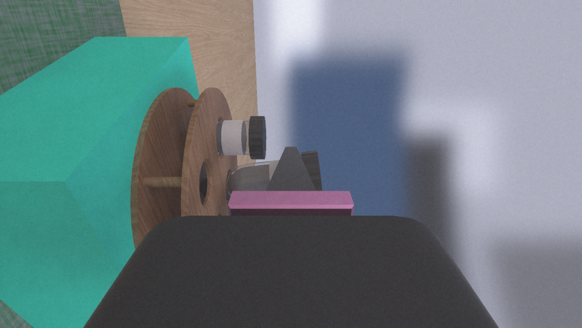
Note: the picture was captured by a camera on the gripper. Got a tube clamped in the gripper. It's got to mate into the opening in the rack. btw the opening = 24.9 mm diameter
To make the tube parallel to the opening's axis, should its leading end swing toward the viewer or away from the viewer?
toward
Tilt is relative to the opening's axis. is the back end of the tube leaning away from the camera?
no
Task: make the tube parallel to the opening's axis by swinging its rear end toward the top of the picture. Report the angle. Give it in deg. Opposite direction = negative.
-6
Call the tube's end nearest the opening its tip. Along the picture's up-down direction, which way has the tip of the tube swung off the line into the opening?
Downward
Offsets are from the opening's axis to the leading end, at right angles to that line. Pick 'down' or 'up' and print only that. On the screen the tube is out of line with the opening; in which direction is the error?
down
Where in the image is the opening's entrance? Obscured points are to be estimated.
(206, 183)
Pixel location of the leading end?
(227, 186)
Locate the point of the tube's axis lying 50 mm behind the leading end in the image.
(314, 176)
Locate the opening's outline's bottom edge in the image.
(206, 205)
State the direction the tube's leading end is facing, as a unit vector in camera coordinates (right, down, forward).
[-0.99, 0.11, 0.05]
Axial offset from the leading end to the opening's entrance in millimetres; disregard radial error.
11 mm
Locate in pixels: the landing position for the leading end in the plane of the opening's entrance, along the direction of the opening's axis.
(208, 186)
